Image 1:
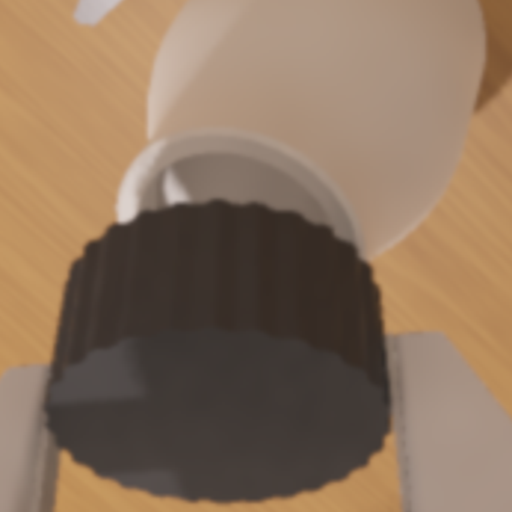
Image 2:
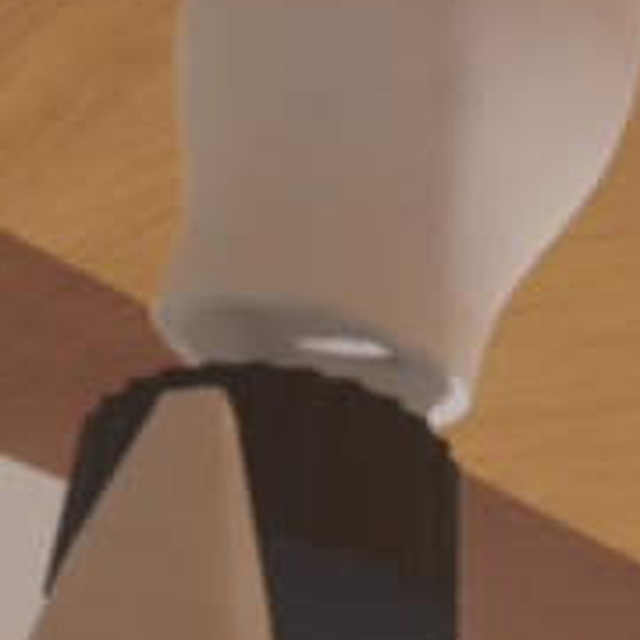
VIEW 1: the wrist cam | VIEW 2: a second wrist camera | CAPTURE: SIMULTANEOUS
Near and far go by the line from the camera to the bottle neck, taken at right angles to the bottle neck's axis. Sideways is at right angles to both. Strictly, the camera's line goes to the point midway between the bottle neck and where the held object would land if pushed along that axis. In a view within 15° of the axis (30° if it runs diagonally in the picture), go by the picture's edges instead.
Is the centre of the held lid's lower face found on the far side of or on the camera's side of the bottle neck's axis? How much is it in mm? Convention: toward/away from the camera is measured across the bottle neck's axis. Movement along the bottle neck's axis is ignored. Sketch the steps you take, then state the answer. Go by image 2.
Image 2: leading end at [268, 474], bottle neck at [305, 369]
Image 1: leading end at [222, 308], bottle neck at [236, 246]
Let g be the gap along the axis, d the offset away from image 2's camera, and s the offset to the right in image 2
s ≈ -0.6 mm
In image 2 it looks 14.4 mm out along the axis: 0.95 g + 0.31 d = 14.4
In image 1 it looks 2.6 mm across the axis (right is positive): -0.98 d + 0.2 s = 2.6
Solving: g = 16.1 mm, d = -2.8 mm
Final answer: Camera's side, 2.8 mm
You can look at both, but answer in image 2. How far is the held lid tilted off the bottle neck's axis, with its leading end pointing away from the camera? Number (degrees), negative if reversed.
+18
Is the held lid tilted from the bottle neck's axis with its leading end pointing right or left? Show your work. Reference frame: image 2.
Leading end at [268, 474]
10 mm back along its center line: [259, 543]
If it were straight, that would be at [245, 547]
The difference has a component of 12.6 px right
At about 7.95 px/mm, that's 12.6 / 7.95 = 1.6 mm
Its rear end leans asin(1.6 / 10) = 9° that way, so its leading end points left
Final answer: Left
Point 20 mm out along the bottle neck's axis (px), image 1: [197, 320]
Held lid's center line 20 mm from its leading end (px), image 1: [218, 419]
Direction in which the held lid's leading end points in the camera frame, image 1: [0.02, -0.79, 0.61]
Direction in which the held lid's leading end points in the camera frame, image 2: [0.10, -0.85, 0.52]
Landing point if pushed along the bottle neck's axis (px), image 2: [303, 361]
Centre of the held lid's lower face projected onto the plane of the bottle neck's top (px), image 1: [252, 248]
